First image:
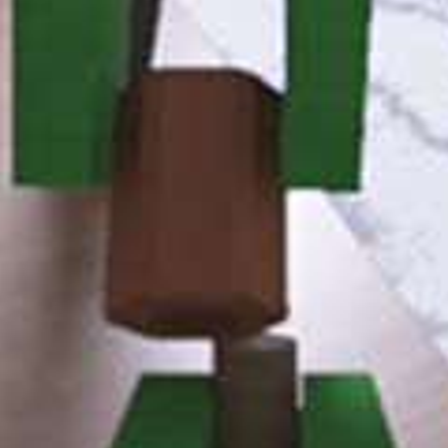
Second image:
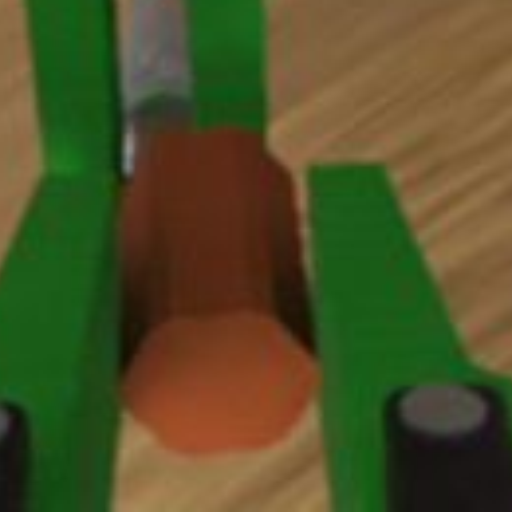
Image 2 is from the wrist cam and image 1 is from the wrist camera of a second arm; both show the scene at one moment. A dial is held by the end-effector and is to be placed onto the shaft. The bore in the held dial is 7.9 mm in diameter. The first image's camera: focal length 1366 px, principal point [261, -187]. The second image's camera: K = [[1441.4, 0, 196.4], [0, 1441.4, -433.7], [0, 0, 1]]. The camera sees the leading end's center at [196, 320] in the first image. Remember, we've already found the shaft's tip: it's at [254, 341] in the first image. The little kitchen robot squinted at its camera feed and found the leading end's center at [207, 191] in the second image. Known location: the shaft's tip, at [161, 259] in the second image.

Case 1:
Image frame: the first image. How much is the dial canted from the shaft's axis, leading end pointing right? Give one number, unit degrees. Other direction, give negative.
-1

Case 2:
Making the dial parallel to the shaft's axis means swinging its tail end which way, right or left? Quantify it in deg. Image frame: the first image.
1° left

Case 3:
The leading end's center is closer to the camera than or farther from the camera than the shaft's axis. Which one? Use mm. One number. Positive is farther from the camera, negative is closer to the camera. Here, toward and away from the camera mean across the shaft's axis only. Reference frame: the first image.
-6.5

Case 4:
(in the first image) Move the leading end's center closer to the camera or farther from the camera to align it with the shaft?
farther

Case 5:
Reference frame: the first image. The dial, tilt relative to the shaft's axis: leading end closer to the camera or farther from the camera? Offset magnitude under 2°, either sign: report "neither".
closer

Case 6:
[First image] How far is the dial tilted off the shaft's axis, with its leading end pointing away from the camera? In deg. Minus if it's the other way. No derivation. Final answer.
-26
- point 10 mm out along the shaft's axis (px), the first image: [252, 223]
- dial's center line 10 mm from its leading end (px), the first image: [199, 202]
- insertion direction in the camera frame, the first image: [0.02, 0.99, -0.16]
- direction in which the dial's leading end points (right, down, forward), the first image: [0.00, 0.82, -0.57]
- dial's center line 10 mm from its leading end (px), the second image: [213, 282]
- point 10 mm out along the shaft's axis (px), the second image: [160, 306]
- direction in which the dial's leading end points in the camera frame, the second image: [-0.04, -0.35, 0.93]
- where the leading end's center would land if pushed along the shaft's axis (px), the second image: [206, 179]
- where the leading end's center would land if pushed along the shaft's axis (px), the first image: [196, 360]

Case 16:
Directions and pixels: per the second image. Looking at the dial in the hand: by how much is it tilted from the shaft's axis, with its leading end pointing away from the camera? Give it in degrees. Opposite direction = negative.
-26

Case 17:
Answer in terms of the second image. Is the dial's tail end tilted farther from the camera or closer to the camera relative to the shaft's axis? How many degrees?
26° farther

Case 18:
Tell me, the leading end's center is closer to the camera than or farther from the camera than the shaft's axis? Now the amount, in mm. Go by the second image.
7.0 mm closer
